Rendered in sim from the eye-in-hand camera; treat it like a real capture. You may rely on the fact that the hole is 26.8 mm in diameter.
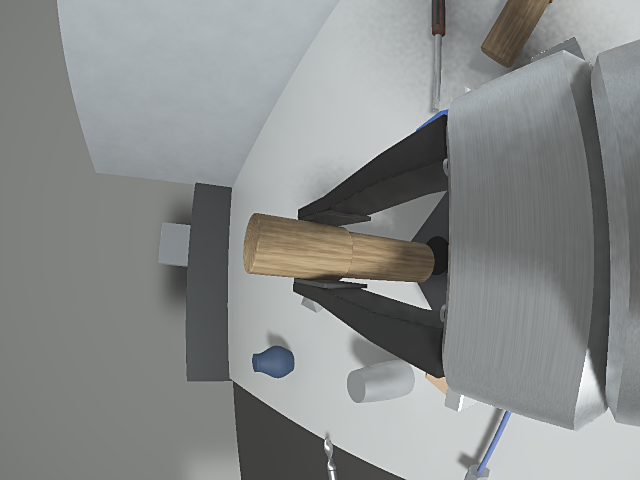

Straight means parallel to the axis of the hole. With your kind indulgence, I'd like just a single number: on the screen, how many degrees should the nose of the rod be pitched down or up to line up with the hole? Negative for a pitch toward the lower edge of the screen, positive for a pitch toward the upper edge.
+2°
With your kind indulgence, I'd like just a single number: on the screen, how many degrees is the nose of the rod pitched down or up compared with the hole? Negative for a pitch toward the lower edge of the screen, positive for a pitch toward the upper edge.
-2°
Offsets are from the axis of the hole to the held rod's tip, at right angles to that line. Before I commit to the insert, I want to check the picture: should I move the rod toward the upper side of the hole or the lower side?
Move it toward the upper side in the picture.
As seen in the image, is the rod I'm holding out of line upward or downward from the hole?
downward
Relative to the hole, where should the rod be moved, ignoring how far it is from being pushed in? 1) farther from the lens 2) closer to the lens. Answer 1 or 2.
2
